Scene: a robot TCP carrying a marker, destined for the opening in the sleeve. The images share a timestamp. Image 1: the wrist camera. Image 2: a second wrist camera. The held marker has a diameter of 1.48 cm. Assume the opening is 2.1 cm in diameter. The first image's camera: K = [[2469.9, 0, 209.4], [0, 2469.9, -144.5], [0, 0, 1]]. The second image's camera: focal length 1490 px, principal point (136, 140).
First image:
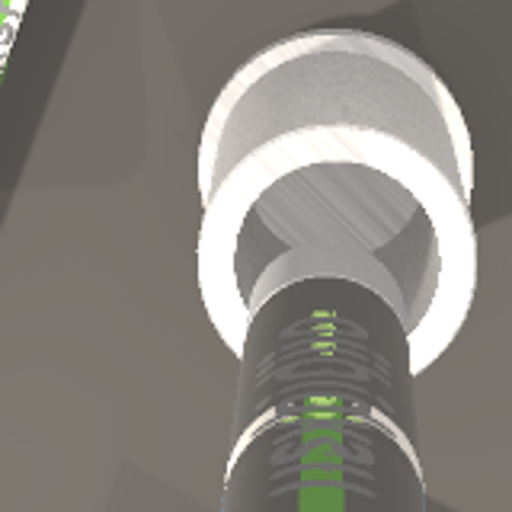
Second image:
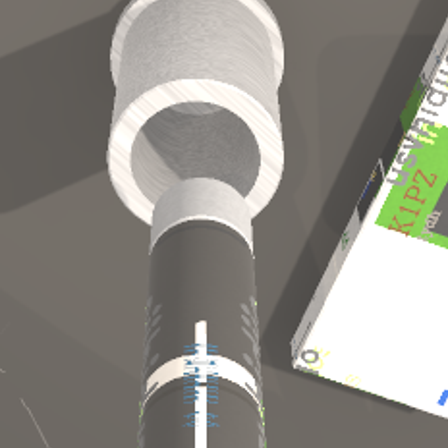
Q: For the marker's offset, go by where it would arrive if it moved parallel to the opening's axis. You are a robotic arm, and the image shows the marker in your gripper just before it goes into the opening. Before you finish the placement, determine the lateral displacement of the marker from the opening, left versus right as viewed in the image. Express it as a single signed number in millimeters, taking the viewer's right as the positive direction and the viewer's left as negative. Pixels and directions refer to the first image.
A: -1 mm
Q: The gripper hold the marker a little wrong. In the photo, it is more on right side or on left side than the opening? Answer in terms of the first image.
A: Left side
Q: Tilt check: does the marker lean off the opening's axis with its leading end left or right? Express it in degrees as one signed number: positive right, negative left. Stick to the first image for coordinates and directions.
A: 0
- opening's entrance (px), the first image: (337, 262)
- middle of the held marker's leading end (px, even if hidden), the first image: (326, 315)
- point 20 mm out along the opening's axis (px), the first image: (338, 318)
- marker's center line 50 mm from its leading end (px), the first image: (323, 504)
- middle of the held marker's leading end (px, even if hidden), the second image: (201, 218)
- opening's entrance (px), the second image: (195, 160)
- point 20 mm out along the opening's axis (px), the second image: (194, 219)
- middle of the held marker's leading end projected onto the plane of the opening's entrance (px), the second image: (201, 161)
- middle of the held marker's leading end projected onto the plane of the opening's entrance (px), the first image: (326, 261)
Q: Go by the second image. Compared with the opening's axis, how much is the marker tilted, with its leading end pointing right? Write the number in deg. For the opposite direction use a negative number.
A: 0
